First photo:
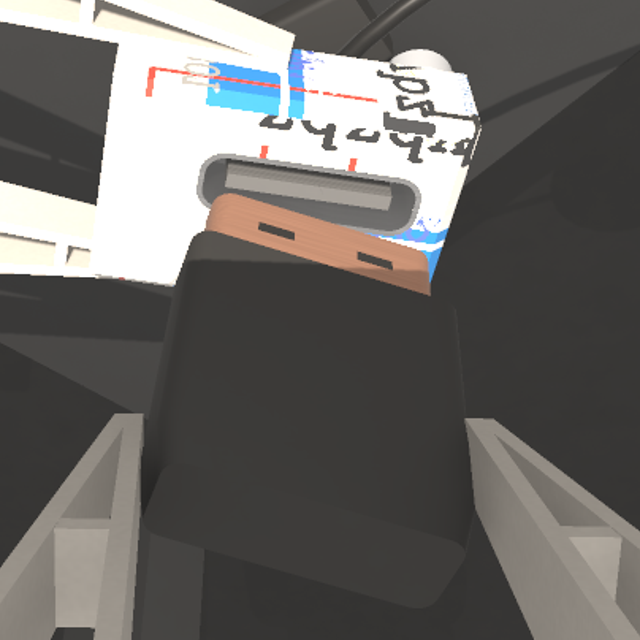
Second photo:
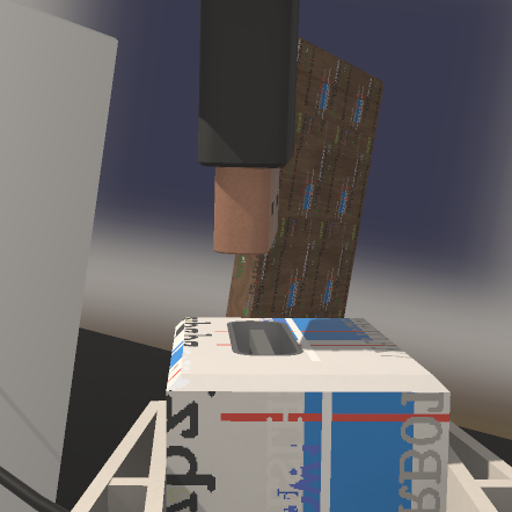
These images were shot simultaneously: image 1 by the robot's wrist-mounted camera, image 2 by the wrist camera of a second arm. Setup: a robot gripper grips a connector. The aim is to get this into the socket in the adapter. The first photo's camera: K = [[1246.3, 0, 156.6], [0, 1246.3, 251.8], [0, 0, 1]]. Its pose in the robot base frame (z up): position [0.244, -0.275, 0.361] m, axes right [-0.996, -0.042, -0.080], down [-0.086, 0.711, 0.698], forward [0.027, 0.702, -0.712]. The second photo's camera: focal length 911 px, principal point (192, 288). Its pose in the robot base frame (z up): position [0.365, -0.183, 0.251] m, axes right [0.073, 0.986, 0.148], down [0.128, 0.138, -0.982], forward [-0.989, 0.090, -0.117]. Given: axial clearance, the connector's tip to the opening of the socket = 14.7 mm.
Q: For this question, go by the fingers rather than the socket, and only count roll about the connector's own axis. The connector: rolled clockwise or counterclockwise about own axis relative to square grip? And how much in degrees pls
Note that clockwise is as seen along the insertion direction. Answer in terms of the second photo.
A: clockwise, 15.3°
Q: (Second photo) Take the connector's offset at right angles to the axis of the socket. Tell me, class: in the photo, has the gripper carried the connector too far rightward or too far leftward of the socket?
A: It has carried it too far leftward.
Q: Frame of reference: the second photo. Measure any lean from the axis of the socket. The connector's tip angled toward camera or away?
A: away
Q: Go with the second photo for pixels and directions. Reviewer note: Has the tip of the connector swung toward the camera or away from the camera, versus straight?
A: The tip has swung 4.0° away from the camera.
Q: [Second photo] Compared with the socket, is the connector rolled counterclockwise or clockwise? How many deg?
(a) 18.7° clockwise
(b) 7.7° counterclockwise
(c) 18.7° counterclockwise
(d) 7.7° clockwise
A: d
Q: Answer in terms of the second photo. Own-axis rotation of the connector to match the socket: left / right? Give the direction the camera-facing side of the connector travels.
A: right
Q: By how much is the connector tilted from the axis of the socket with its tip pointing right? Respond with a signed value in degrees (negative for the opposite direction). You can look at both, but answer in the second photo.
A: -1.1
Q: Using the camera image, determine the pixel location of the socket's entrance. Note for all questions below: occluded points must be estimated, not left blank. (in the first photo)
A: (308, 195)
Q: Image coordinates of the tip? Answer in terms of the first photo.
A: (316, 243)
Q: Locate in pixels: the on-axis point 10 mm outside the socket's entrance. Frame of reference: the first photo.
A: (311, 236)
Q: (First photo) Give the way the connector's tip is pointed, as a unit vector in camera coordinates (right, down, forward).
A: [0.13, -0.59, 0.80]
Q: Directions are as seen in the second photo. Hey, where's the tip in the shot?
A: (248, 240)
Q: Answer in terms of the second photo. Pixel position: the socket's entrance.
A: (261, 336)
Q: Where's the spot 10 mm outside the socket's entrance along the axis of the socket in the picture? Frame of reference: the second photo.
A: (262, 271)
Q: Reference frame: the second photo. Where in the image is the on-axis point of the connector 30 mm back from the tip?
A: (253, 35)
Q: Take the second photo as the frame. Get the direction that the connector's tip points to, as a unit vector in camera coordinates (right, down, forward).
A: [-0.02, 0.98, 0.19]
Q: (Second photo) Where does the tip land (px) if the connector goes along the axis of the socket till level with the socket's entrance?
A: (247, 336)
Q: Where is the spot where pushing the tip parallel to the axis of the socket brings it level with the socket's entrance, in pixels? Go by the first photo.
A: (312, 182)
